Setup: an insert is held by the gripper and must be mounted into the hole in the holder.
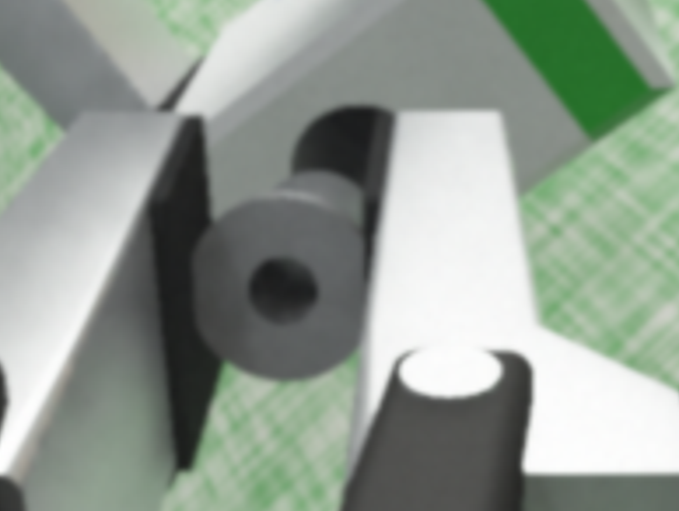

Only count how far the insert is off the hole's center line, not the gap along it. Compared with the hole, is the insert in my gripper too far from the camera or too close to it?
It's too far from the camera.

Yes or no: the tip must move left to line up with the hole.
No

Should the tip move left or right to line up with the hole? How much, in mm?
Right, 2.2 mm

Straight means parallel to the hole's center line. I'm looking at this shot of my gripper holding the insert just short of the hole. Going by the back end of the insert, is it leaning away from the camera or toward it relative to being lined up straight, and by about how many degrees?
Toward the camera, 9°

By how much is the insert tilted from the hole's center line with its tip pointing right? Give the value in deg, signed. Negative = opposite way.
3

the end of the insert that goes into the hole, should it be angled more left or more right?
left

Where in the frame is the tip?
(318, 231)

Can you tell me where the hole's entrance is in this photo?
(361, 172)

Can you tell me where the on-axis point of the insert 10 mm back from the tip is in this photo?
(301, 259)

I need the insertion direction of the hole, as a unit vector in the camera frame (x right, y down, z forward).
[0.01, -0.40, 0.92]

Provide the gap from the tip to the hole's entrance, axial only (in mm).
11.9 mm

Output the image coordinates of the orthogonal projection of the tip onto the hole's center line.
(349, 222)
